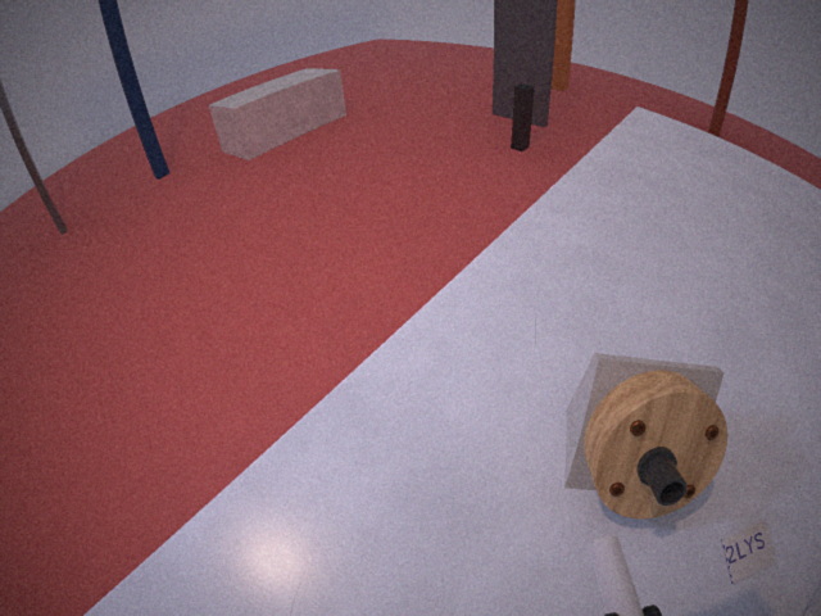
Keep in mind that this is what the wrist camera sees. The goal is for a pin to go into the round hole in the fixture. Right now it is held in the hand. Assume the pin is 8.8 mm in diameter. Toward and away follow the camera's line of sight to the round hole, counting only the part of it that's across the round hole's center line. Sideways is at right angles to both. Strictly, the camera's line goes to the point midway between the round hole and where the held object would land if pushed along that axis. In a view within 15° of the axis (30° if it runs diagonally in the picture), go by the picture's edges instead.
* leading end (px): [603, 542]
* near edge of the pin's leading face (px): [600, 537]
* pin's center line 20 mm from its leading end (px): [620, 599]
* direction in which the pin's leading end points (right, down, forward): [0.09, -0.36, 0.93]
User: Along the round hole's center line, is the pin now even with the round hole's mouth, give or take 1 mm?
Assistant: no
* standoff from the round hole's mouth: 24.9 mm
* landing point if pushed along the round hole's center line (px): [589, 492]
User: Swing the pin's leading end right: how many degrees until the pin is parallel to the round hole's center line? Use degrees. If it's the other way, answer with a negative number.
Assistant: 1
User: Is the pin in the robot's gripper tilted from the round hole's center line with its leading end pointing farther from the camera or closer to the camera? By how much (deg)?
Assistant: closer, 12 degrees
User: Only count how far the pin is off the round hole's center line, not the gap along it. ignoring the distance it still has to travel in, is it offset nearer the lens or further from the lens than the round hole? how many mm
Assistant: nearer the lens, 18.6 mm
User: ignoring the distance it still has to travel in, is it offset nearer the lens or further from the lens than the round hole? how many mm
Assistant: nearer the lens, 18.6 mm
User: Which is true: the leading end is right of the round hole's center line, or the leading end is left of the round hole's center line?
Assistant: left
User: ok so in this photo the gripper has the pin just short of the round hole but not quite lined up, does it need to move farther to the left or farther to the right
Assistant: farther to the right
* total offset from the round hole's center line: 32.0 mm
